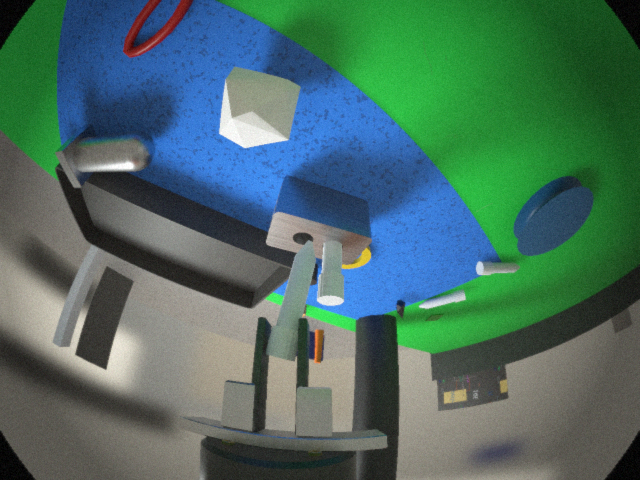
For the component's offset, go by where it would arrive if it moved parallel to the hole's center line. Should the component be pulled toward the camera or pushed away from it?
pushed
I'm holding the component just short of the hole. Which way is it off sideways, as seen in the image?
Right.
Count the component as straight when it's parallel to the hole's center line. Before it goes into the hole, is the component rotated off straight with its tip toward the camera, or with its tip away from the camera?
It's rotated with its tip toward the camera.
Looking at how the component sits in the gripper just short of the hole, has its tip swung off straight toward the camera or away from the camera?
Its tip has swung 8.2° toward the camera.
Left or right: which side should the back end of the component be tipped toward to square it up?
Right
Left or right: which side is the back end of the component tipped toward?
Left
